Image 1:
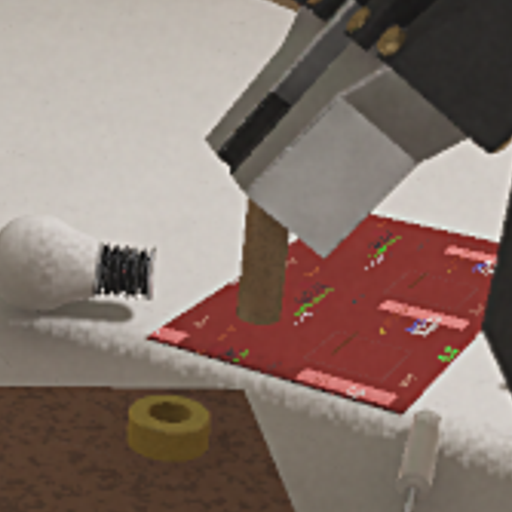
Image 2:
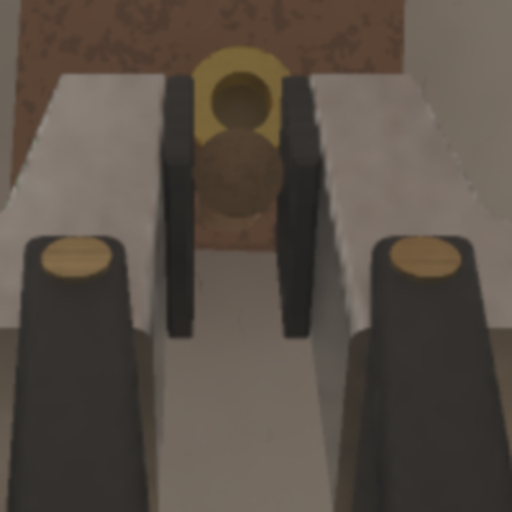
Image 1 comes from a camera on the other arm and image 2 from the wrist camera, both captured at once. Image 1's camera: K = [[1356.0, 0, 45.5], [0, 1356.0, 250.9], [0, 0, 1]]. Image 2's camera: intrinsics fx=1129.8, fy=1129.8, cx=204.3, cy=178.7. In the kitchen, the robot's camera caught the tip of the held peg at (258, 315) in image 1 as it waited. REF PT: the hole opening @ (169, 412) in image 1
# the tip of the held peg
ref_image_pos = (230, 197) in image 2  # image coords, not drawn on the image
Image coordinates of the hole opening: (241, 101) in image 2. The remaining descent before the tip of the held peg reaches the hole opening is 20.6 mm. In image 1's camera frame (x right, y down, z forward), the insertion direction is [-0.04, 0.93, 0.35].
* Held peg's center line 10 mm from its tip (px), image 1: (263, 265)
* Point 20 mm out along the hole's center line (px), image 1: (177, 314)
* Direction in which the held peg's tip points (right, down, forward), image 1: [-0.04, 0.93, 0.35]
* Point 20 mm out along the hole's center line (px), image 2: (247, 75)
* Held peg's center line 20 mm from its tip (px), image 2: (235, 183)
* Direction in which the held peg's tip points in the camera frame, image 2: [0.00, 0.09, 1.00]
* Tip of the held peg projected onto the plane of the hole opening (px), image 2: (227, 208)
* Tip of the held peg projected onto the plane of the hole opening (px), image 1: (247, 416)
